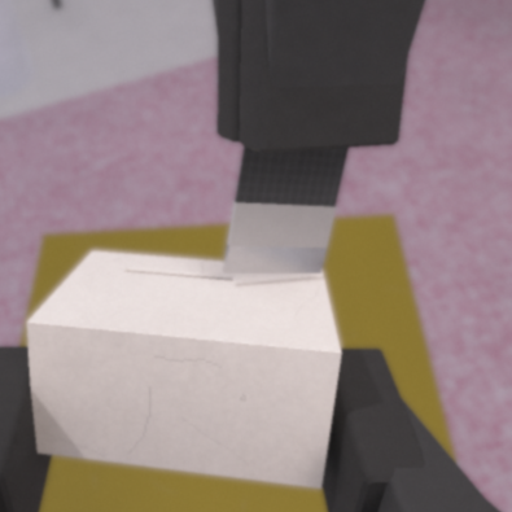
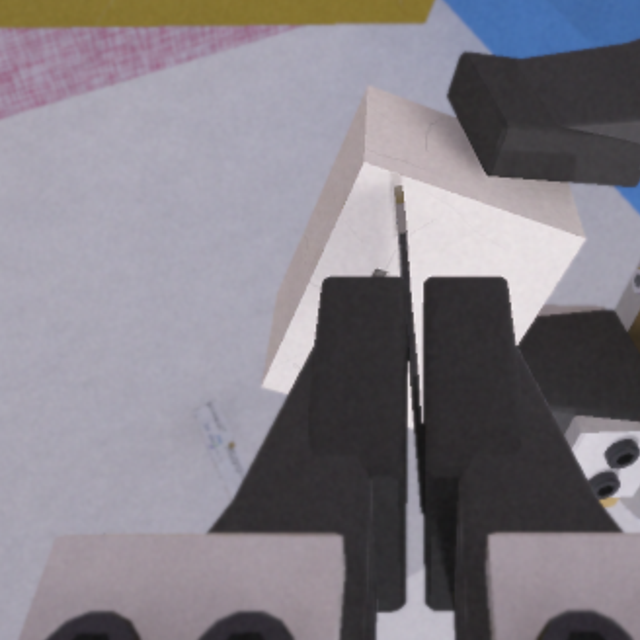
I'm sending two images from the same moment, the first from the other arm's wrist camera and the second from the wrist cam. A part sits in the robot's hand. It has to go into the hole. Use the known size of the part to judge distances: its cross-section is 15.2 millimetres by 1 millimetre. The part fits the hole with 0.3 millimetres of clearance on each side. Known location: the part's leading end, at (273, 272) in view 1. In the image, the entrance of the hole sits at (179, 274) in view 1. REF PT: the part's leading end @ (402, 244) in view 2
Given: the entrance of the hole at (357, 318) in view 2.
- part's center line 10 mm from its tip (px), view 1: (286, 204)
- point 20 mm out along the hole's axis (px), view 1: (184, 135)
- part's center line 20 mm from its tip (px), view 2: (411, 357)
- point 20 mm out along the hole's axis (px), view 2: (351, 447)
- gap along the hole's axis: 1.6 mm
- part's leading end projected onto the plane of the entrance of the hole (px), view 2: (402, 236)
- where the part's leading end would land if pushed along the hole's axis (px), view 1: (272, 282)
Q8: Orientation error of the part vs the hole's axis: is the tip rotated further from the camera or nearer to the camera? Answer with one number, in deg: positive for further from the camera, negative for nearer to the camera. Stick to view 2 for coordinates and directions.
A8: 5
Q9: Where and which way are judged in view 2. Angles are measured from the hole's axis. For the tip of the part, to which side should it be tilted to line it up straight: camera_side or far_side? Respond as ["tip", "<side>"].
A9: ["tip", "camera_side"]
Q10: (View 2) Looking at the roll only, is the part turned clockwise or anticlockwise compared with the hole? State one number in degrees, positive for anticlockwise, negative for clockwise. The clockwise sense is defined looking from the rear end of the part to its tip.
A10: 26
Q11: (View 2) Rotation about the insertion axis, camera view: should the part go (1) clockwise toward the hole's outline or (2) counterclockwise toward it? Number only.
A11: 1
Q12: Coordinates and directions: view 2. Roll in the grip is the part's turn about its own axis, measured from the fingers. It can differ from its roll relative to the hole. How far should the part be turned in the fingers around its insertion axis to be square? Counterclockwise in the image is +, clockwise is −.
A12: -3°
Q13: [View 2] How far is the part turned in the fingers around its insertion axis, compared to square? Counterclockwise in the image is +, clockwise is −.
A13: 3°
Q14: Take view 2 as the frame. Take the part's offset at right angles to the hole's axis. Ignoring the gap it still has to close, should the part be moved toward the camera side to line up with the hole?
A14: No
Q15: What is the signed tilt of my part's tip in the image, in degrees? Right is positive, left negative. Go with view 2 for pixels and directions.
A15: -2°
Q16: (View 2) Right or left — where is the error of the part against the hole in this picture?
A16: Right
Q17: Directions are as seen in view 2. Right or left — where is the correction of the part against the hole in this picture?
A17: Left
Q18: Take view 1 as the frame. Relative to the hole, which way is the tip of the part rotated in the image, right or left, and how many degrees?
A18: Left, 5 degrees
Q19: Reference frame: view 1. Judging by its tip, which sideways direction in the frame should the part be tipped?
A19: Right
